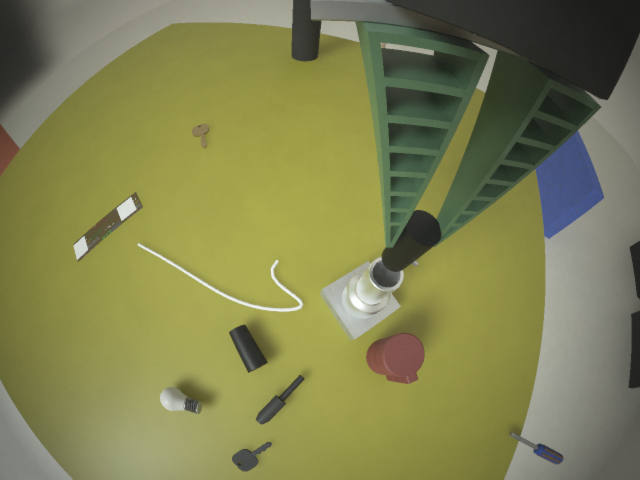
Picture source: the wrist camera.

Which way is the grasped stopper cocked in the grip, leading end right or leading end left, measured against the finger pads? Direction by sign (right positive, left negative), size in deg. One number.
-7

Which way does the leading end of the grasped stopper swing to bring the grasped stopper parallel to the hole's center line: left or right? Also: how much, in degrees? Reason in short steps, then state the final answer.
Leading end at (394, 258)
30 mm back along its center line: (414, 237)
If it were straight, that would be at (412, 237)
The difference has a component of 2.4 px right
At about 1.66 px/mm, that's 2.4 / 1.66 = 1.4 mm
Its tail end leans asin(1.4 / 30) = 3° that way, so its leading end points left
Answer: Right, 3°

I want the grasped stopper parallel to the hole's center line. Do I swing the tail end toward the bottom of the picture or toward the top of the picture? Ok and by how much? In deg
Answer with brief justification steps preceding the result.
Leading end at (394, 258)
30 mm back along its center line: (414, 237)
If it were straight, that would be at (412, 237)
The difference has a component of 0.4 px toward the top of the picture
At about 1.69 px/mm, that's 0.4 / 1.69 = 0.2 mm
Its tail end leans asin(0.2 / 30) = 0° that way
Answer: 0°

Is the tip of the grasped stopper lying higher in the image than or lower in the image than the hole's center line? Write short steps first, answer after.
Leading end at (394, 258), hole at (386, 273)
Gap along the axis ≈ 17.7 mm
Pushed straight in, it lands at (386, 268)
Its miss has a component of 5.2 px toward the top of the picture
Scale that way ≈ 1.37 px/mm
Offset = 5.2 / 1.37 = 3.8 mm
Answer: Higher

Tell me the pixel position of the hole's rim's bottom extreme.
(388, 287)

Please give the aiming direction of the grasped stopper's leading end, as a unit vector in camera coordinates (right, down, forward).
[-0.13, 0.44, 0.89]

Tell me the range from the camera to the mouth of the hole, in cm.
18.5 cm

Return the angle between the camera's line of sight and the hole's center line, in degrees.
26°
